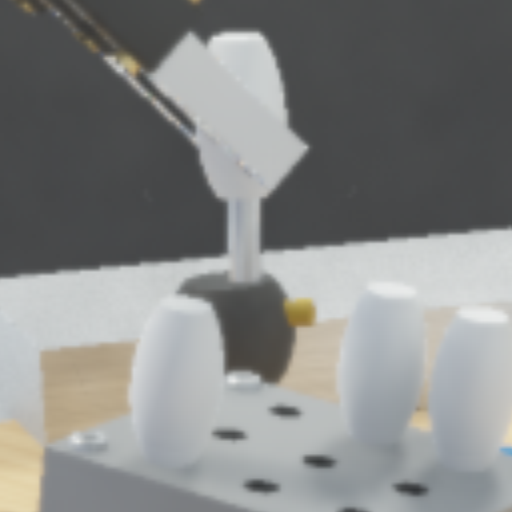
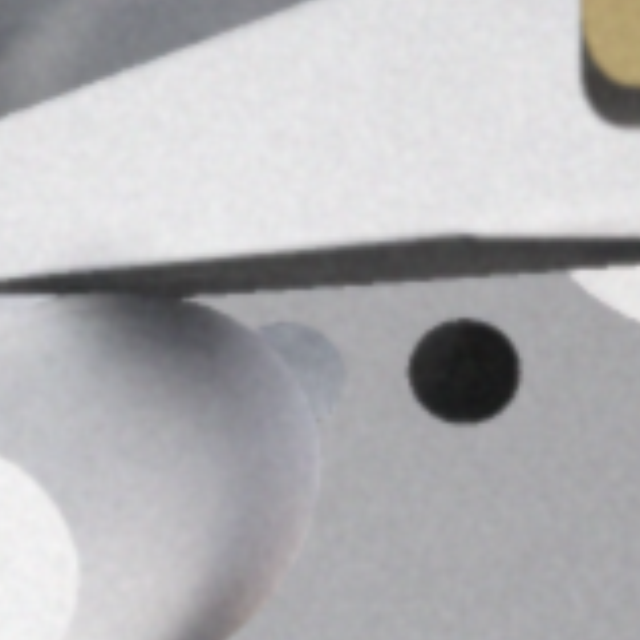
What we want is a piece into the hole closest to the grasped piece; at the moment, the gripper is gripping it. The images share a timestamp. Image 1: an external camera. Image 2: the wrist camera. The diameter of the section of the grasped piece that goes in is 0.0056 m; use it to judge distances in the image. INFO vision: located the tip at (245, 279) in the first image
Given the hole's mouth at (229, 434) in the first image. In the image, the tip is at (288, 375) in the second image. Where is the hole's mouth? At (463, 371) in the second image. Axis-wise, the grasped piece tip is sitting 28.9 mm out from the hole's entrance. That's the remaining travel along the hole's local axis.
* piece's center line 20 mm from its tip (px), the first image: (241, 167)
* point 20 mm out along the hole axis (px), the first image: (240, 327)
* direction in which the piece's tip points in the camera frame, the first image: [0.01, 0.99, 0.16]
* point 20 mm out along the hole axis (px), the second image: (349, 371)
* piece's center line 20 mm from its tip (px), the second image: (161, 448)
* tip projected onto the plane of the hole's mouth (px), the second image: (462, 375)
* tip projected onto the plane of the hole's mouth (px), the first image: (228, 434)
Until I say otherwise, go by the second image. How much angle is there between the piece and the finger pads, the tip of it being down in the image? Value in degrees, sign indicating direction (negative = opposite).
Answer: -9
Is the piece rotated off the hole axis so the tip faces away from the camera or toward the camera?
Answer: away
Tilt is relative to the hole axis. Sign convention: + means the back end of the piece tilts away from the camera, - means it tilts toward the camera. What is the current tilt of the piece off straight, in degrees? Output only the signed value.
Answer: -4
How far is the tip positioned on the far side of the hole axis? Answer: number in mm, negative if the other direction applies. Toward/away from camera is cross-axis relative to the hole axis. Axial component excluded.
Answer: +0.1
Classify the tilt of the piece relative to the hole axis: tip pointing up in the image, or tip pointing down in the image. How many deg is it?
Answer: up, 9°
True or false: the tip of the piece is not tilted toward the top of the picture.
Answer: False
